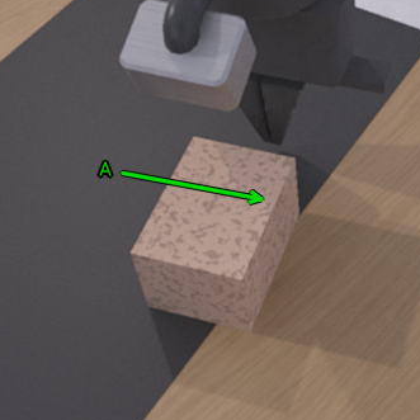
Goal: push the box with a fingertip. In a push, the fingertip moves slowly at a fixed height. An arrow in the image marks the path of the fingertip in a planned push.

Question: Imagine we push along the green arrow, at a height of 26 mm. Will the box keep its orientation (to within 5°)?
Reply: No.
